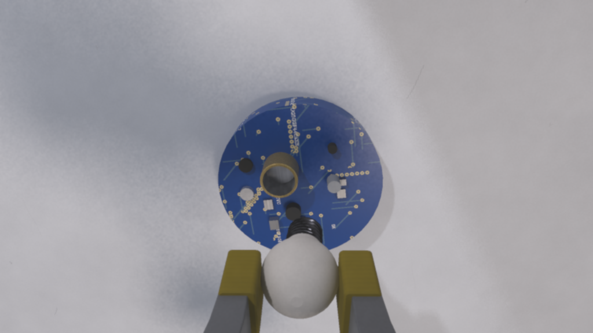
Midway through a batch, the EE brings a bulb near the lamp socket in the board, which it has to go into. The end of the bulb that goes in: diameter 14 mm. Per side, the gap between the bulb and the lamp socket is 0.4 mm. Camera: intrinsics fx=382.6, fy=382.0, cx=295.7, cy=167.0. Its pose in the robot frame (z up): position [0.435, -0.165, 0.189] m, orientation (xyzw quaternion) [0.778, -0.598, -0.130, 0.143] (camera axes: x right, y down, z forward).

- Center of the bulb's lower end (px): [305, 231]
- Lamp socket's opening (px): [278, 181]
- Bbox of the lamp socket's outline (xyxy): [262, 166, 295, 195]
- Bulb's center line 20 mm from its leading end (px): [301, 259]
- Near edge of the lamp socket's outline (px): [280, 166]
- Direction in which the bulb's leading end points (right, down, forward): [0.08, -0.32, 0.94]
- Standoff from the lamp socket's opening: 27.9 mm
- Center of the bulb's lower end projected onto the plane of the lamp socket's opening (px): [305, 199]

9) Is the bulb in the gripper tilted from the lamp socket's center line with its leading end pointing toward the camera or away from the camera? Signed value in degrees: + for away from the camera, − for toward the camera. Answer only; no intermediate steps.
3

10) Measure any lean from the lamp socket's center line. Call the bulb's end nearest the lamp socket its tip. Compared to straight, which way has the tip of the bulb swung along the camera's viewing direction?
Away from the camera

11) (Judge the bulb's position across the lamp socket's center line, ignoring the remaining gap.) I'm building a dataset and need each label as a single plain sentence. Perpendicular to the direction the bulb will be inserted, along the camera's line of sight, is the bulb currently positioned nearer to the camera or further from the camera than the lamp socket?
It is positioned further from the camera.

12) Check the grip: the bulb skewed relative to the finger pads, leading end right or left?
Right

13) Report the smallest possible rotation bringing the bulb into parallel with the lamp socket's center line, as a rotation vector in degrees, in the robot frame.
[4, -3, 0]

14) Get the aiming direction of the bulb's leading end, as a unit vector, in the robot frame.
[-0.04, -0.06, -1.00]

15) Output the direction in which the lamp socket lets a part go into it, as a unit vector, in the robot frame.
[0.00, 0.00, -1.00]

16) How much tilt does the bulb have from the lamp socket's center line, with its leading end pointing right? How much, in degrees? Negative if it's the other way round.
3

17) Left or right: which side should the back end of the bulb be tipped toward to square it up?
Right
